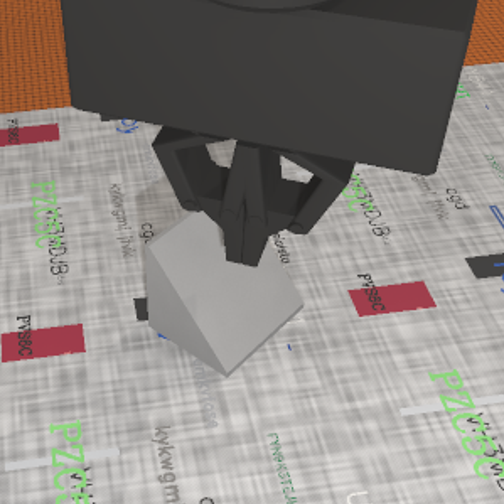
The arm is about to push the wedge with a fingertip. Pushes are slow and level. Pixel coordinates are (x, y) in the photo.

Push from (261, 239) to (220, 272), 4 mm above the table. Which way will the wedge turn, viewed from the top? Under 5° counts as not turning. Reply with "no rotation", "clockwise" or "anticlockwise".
anticlockwise

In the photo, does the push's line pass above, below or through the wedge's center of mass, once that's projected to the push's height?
Above it

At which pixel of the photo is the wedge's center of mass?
(216, 282)

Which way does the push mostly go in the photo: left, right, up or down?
left
